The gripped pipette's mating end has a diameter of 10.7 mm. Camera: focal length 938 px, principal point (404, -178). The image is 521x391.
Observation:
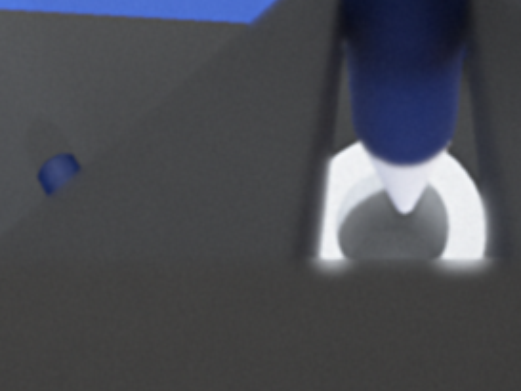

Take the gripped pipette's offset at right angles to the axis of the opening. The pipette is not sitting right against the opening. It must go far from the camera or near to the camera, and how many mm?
Far from the camera, by 0.9 mm.

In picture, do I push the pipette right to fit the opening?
No
